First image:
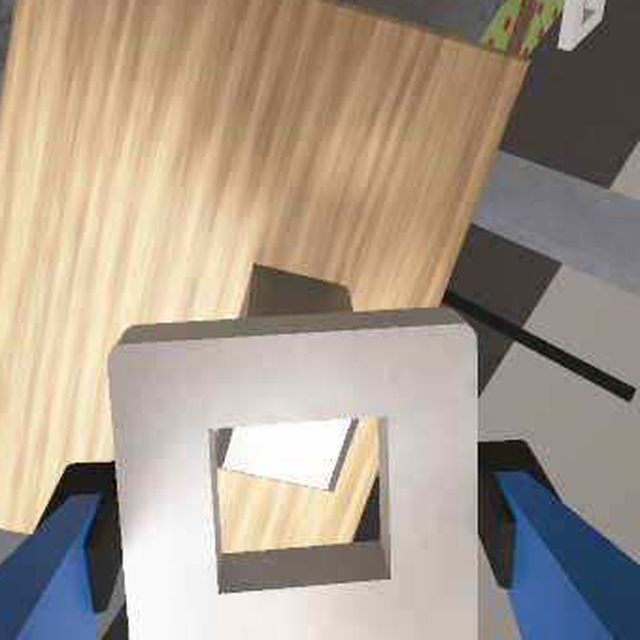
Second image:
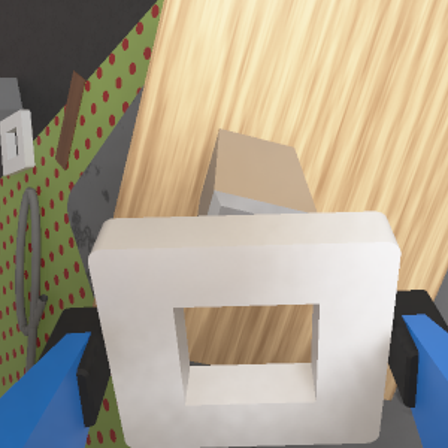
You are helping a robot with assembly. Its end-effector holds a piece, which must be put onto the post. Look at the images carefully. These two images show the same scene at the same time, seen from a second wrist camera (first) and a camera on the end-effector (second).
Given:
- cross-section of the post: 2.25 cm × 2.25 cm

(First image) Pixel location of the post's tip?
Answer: (289, 433)
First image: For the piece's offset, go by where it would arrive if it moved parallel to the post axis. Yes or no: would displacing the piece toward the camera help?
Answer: No
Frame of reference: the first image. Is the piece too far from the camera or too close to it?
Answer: Too close to the camera, by 4 mm.
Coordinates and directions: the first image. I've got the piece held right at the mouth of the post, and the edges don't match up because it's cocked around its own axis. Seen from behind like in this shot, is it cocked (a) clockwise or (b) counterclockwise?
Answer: b
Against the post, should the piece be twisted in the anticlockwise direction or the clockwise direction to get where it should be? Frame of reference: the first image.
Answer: clockwise
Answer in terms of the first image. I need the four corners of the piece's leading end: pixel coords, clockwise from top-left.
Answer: (120, 324), (458, 304), (460, 606), (144, 635)
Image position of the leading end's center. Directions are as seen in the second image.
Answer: (248, 319)
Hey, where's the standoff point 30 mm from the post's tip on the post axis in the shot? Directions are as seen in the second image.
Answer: (260, 369)
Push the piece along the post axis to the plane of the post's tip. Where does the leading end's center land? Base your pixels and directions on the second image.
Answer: (246, 272)
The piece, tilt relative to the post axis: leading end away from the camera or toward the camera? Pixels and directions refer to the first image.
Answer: away
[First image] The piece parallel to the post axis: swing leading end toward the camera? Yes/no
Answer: yes
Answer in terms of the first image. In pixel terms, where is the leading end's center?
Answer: (298, 472)
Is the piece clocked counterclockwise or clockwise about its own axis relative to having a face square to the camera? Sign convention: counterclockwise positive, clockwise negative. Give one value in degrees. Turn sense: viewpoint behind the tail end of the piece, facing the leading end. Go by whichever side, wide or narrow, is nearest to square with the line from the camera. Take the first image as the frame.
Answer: -3
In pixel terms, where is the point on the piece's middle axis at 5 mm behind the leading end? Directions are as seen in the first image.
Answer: (300, 493)
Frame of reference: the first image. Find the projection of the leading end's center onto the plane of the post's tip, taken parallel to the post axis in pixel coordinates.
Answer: (296, 412)
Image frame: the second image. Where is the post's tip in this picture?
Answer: (252, 254)
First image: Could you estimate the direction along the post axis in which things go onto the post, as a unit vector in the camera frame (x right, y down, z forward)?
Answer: [-0.04, -0.27, 0.96]
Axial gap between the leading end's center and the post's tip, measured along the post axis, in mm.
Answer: 14 mm
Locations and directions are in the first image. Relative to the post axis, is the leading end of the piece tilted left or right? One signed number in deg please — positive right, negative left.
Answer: -2
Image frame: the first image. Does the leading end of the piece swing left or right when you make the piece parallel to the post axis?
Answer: right
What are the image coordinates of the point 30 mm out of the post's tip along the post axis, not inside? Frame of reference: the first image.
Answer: (291, 594)
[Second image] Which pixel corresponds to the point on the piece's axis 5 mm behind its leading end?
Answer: (248, 343)
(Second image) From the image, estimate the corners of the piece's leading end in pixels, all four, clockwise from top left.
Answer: (100, 217), (388, 209), (368, 402), (135, 408)
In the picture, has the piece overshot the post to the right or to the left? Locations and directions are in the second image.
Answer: It has overshot to the left.
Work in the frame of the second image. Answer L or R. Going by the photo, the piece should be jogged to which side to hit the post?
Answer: R
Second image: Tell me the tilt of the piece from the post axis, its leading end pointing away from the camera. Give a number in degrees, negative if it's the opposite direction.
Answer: -9
